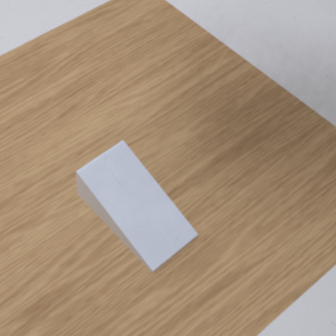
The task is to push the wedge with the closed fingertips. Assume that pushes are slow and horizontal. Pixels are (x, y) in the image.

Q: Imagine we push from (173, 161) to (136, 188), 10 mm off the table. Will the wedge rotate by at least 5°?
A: No

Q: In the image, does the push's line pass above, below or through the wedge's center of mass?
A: Through it

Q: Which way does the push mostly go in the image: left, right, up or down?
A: left
